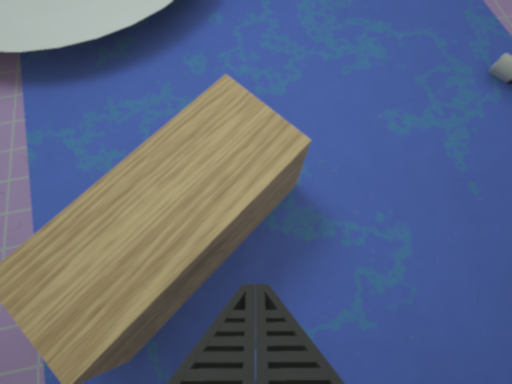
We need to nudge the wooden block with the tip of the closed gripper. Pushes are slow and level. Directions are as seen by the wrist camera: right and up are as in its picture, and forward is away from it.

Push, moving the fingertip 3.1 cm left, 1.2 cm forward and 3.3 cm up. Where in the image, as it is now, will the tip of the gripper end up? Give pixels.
(181, 208)

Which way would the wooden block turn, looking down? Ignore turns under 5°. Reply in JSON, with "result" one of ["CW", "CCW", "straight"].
{"result": "CCW"}

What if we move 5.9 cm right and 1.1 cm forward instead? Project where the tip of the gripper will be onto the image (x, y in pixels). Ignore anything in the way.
(397, 287)

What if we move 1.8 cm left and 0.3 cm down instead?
(206, 305)
